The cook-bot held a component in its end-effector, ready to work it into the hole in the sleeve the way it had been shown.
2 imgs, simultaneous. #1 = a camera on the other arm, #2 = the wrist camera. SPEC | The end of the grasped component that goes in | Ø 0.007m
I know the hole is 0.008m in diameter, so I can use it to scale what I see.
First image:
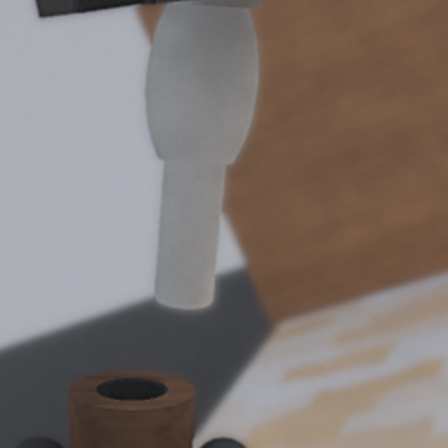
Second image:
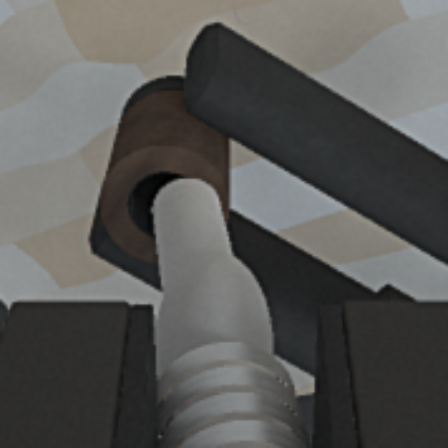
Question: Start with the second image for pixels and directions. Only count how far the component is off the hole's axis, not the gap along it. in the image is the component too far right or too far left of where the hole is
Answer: too far right
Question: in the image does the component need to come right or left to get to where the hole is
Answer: left
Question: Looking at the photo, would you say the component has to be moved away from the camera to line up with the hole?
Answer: Yes
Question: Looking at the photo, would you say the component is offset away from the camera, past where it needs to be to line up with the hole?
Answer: No
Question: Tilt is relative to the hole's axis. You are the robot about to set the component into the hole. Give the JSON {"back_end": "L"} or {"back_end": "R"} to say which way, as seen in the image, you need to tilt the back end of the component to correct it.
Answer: {"back_end": "L"}
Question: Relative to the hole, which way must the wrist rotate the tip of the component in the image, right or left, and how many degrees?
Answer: Right, 7 degrees
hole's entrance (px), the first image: [131, 389]
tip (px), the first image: [183, 300]
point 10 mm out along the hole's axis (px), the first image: [132, 306]
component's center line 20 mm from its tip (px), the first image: [197, 127]
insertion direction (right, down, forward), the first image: [-0.01, 0.98, 0.20]
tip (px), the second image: [186, 207]
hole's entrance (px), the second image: [164, 205]
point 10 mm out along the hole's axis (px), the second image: [159, 248]
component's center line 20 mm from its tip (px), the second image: [205, 313]
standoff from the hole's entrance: 11 mm
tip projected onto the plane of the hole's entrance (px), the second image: [190, 164]
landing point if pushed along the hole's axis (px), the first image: [181, 388]
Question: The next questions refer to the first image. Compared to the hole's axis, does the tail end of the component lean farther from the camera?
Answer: no
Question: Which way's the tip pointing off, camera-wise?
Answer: Away from the camera.
